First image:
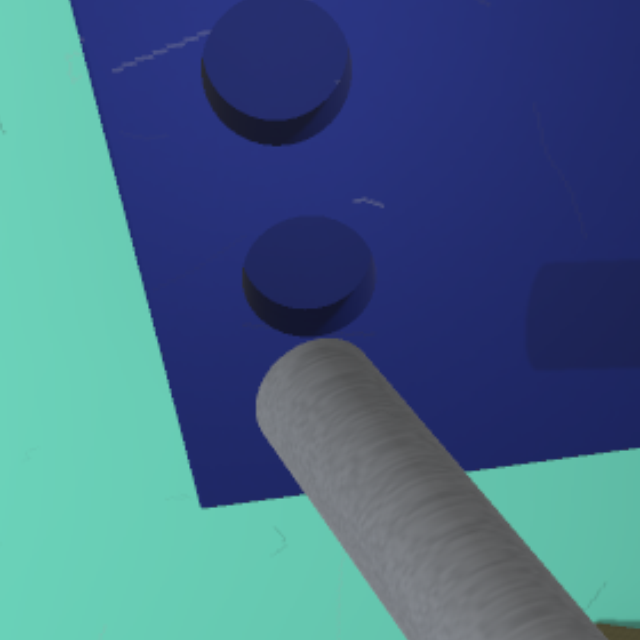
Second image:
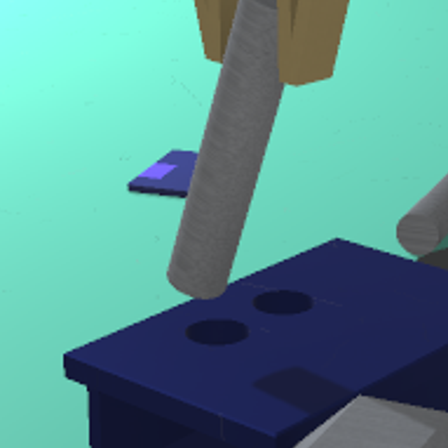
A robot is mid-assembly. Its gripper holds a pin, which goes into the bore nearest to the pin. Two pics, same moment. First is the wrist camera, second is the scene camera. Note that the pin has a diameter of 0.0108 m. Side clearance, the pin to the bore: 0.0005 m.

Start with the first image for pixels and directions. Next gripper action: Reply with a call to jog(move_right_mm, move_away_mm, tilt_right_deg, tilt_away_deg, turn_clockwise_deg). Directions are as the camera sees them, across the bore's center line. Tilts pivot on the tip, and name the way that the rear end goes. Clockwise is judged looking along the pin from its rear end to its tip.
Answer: jog(0.4, -4.5, -21, -1, 0)

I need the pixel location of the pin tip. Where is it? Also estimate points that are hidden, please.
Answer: [315, 395]

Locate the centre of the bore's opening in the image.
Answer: [309, 278]

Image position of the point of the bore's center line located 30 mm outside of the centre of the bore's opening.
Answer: [328, 492]

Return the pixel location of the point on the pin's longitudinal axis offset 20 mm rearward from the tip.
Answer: [421, 533]

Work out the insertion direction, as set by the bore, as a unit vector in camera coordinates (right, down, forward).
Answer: [-0.06, -0.72, 0.70]

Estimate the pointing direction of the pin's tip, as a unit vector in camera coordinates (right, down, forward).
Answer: [-0.41, -0.65, 0.65]

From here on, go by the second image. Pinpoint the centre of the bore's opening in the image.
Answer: [217, 331]

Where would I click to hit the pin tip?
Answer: [196, 279]

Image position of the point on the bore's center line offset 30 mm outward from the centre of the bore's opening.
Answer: [215, 172]

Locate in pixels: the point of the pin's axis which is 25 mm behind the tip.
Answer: [228, 163]

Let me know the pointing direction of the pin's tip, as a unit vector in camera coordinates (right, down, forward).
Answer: [-0.24, 0.79, 0.56]

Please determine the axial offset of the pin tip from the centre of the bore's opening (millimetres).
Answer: 11.3

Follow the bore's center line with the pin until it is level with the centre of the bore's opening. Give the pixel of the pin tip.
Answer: [197, 338]

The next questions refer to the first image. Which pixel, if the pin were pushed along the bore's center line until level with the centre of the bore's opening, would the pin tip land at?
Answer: [308, 323]
